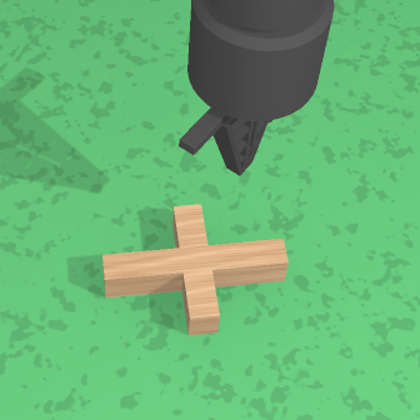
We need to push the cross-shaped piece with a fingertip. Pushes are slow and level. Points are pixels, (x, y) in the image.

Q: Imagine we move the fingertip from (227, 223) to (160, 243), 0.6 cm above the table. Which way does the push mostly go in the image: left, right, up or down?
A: left

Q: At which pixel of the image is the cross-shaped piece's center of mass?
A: (194, 268)

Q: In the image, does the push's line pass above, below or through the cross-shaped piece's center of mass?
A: Above it

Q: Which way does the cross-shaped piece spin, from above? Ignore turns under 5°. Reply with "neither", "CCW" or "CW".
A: CCW
